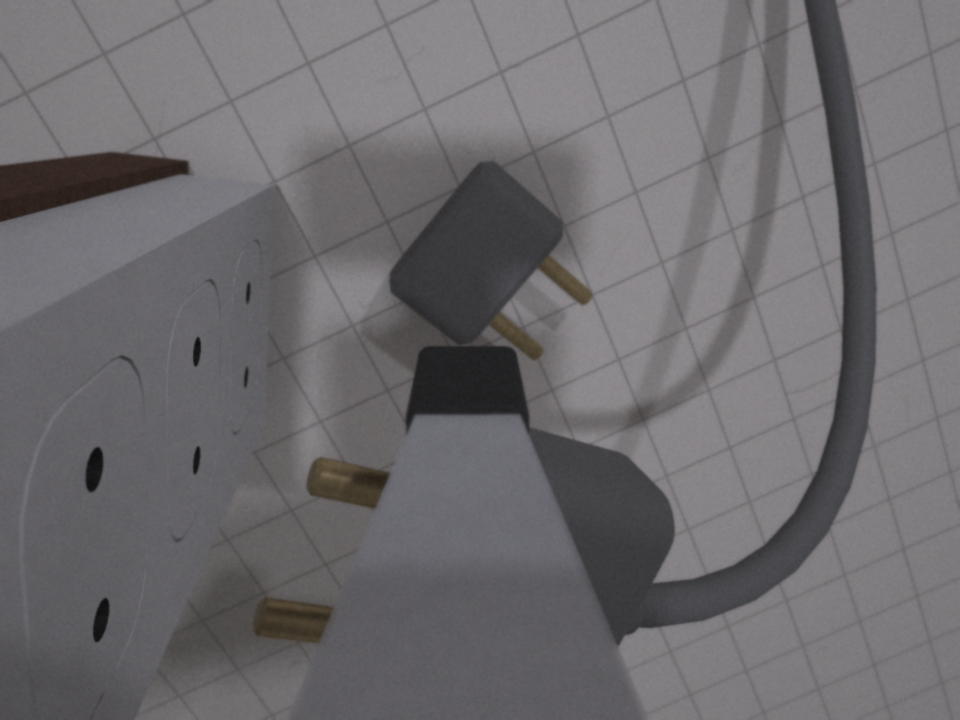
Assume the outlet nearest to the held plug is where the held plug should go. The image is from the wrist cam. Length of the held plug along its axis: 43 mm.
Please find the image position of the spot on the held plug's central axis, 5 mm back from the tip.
[326, 554]
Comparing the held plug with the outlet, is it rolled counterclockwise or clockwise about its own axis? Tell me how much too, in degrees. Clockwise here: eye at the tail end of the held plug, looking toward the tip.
0°
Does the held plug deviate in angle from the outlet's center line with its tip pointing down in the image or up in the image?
up
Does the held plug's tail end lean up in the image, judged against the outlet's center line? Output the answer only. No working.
no
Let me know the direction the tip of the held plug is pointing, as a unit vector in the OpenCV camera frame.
[-0.88, -0.27, -0.40]
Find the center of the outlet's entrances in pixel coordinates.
[98, 547]
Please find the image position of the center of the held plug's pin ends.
[283, 547]
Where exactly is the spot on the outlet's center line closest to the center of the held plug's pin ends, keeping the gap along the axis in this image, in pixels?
[283, 556]
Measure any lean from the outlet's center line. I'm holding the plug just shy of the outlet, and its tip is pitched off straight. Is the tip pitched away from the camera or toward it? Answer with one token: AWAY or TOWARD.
TOWARD
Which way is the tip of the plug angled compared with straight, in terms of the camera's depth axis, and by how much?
Toward the camera, 18°
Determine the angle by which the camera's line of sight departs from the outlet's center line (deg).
72
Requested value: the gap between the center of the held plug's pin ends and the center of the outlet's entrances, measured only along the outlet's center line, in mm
20
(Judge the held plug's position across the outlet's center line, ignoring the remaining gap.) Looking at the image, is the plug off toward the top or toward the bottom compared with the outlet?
It's off toward the top of the image.
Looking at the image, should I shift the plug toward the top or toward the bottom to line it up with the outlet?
Shift it toward the bottom of the image.
